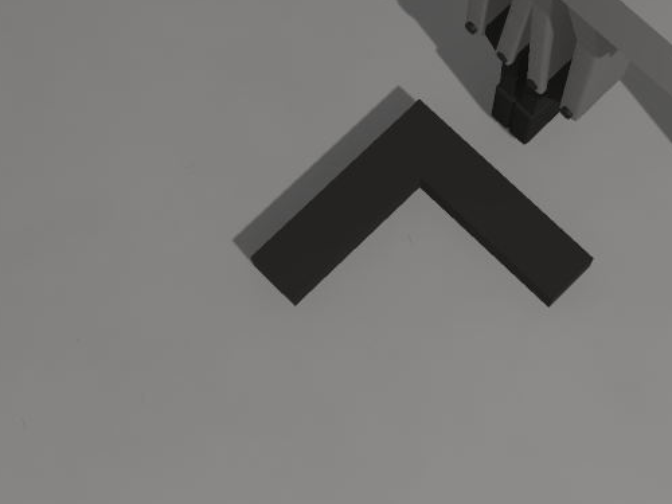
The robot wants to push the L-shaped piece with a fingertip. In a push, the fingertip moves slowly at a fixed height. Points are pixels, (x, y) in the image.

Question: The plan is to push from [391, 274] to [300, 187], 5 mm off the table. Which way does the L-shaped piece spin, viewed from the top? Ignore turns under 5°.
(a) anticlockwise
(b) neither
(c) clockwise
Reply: c
